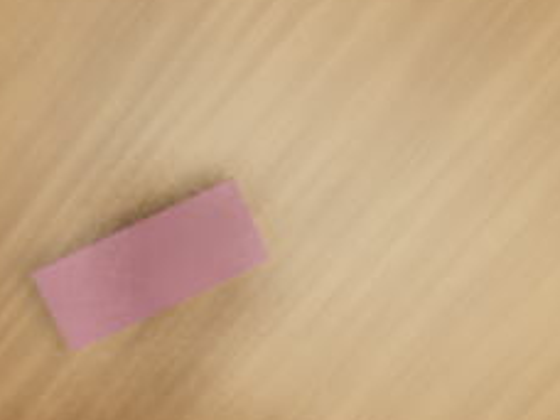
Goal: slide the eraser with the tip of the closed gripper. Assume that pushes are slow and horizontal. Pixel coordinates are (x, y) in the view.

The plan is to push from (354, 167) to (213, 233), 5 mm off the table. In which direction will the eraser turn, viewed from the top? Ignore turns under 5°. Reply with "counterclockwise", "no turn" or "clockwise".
no turn
